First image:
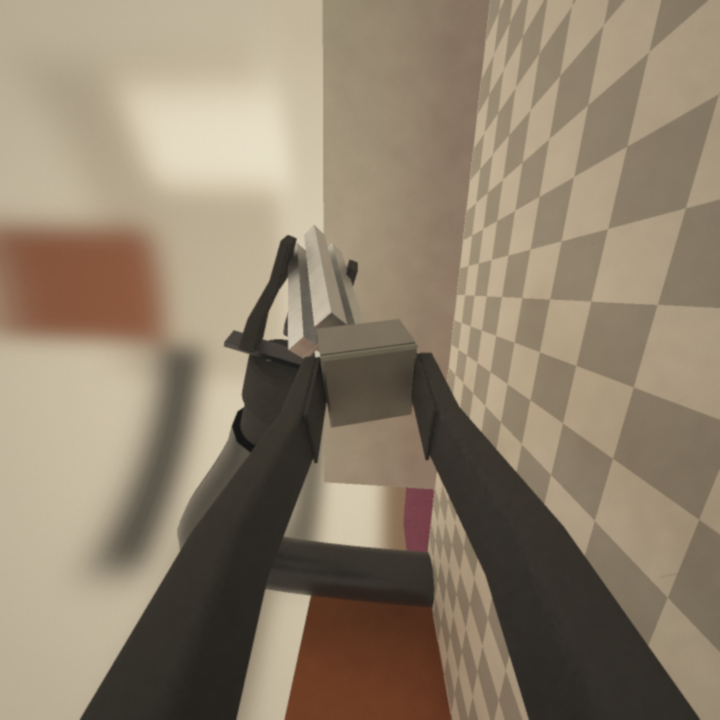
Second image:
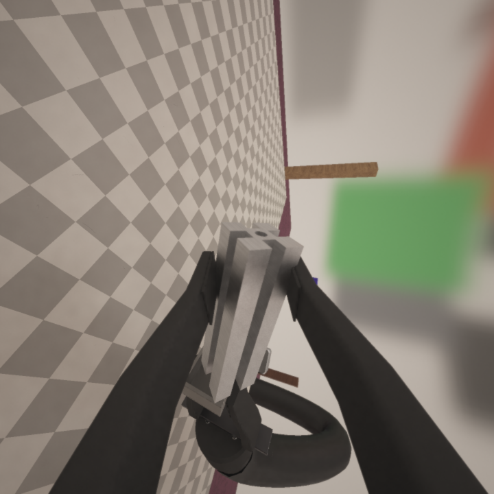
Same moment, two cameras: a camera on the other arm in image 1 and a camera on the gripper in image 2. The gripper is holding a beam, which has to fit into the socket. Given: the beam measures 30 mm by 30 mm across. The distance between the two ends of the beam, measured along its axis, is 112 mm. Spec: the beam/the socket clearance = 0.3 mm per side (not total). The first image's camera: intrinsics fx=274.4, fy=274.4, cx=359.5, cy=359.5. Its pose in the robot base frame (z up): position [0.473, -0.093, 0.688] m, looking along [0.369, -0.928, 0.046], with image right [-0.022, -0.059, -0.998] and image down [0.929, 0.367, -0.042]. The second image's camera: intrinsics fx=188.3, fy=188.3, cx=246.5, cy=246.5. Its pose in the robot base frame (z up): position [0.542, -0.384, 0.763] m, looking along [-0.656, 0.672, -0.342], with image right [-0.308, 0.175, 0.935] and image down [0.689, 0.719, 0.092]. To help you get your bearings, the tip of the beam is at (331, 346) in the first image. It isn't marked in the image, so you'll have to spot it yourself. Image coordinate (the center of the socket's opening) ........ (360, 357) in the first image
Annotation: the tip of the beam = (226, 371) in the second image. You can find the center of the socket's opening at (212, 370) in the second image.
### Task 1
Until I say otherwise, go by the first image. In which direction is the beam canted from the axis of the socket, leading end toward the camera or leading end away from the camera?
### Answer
Away
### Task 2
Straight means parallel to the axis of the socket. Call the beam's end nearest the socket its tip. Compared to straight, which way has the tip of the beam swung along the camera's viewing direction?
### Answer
Away from the camera
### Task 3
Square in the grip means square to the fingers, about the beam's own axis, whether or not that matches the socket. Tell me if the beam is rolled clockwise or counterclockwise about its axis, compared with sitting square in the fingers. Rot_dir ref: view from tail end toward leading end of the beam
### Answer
Counterclockwise
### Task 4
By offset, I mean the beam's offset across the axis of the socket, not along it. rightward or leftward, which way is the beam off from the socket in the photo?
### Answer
leftward
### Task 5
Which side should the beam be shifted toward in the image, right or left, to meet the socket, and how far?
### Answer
Right, 13 mm
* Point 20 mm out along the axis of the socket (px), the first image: (353, 337)
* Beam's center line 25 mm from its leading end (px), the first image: (326, 317)
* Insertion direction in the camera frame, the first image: [0.18, 0.55, -0.82]
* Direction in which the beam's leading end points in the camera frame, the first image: [0.19, 0.70, -0.69]
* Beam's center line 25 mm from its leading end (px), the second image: (232, 349)
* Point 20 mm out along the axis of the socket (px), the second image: (212, 359)
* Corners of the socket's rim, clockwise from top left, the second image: (206, 345), (237, 361), (219, 401), (185, 381)
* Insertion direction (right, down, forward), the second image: [-0.12, 0.80, 0.59]
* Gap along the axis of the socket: 15 mm
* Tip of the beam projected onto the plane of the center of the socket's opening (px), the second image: (225, 379)
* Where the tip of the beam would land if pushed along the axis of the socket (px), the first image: (333, 363)
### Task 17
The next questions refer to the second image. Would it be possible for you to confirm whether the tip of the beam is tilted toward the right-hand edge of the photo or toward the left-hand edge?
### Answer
It is tilted toward the left-hand edge.
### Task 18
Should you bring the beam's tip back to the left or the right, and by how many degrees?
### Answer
The right, 5°
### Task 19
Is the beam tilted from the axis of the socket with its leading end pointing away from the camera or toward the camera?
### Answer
Toward
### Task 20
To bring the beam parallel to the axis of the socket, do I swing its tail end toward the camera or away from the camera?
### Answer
Toward
